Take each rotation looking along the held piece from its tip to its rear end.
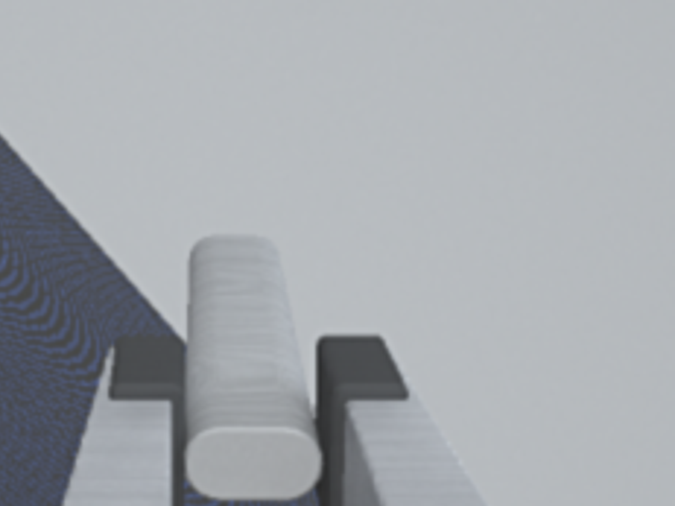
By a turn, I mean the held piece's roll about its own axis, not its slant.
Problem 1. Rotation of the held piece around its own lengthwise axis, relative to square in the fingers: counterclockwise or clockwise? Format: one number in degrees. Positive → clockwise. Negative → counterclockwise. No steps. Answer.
0
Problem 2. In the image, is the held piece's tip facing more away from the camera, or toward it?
away
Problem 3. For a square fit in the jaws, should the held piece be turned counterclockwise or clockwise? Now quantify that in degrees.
0°
